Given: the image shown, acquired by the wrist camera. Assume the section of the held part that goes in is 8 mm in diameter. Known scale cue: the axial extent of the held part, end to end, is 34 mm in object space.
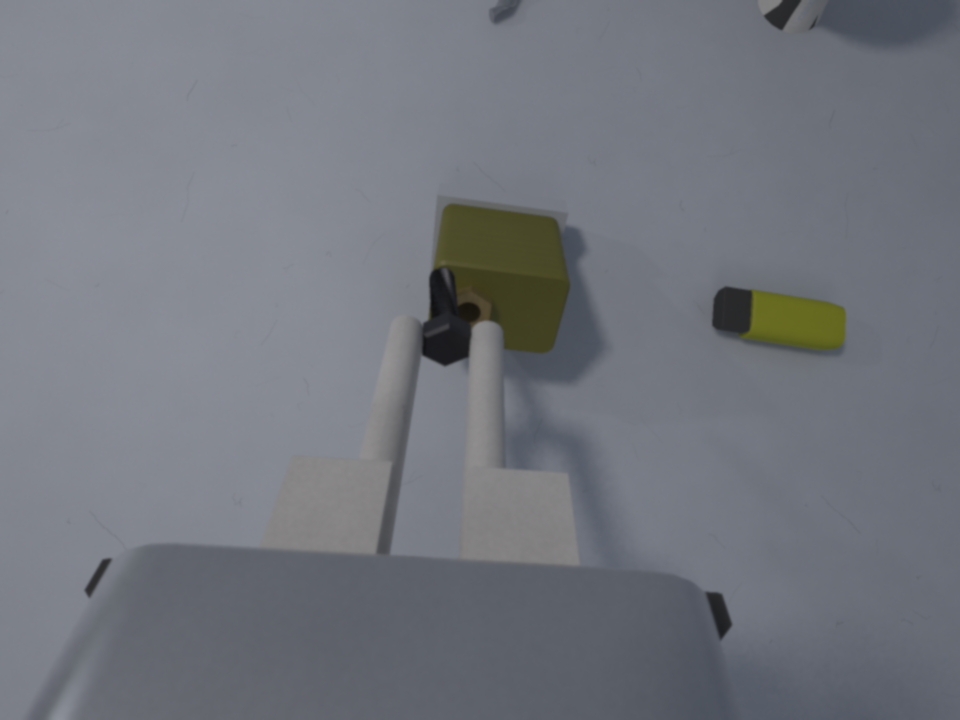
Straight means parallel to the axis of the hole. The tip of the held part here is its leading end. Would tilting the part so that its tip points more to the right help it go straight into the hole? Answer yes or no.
yes

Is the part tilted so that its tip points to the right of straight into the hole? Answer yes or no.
no

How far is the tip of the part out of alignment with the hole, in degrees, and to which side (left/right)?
6 degrees, left

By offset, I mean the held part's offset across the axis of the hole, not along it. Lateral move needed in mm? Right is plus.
9.4 mm

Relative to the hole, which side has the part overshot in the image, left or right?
Left

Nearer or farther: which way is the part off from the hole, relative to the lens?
Nearer
